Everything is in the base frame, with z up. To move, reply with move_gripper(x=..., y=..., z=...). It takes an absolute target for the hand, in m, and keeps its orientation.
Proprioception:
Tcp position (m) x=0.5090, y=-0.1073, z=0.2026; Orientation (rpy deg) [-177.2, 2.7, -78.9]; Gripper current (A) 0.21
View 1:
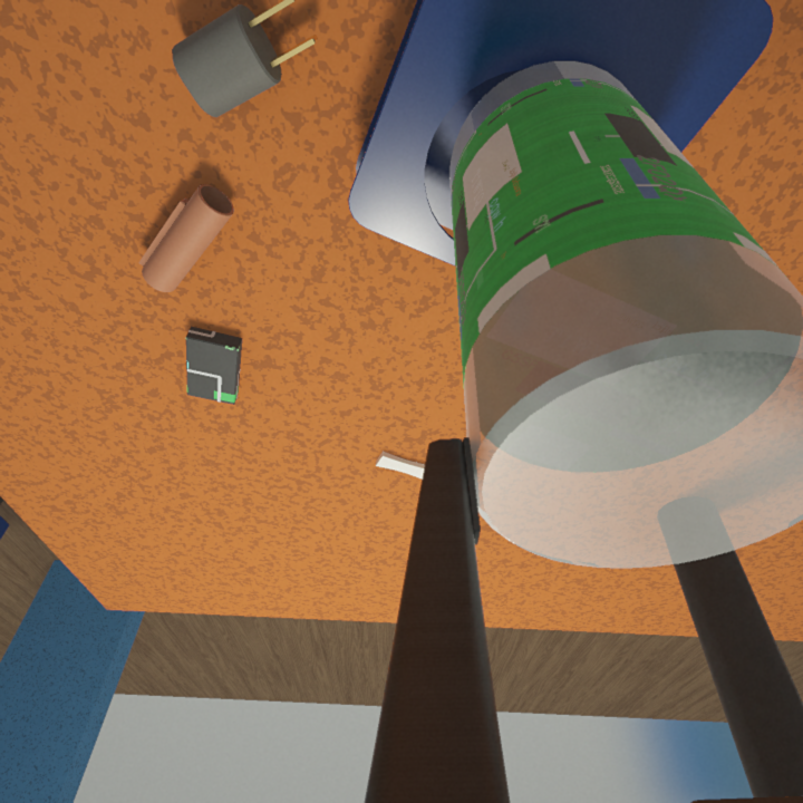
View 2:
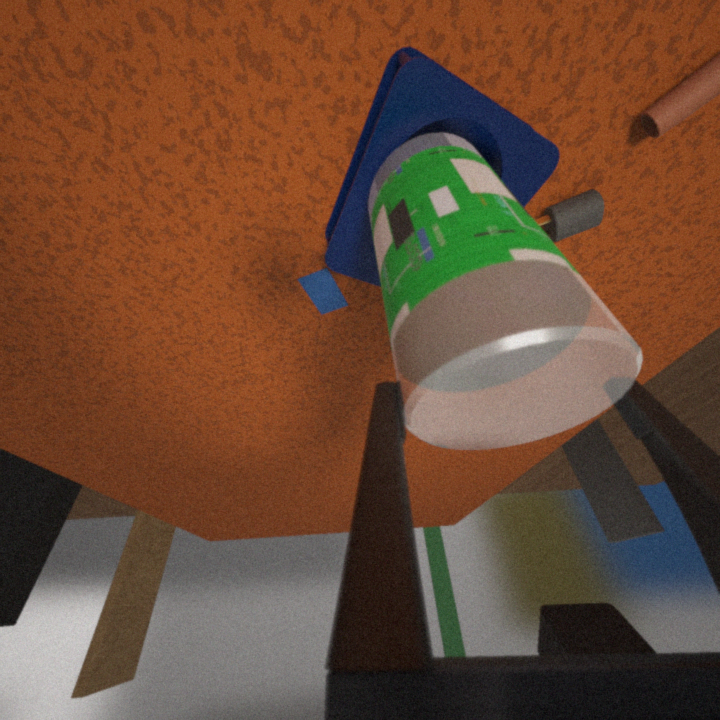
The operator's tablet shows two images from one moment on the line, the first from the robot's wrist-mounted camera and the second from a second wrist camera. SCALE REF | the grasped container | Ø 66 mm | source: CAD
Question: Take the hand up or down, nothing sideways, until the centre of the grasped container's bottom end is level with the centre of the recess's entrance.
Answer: move_gripper(x=0.5090, y=-0.1073, z=0.2003)
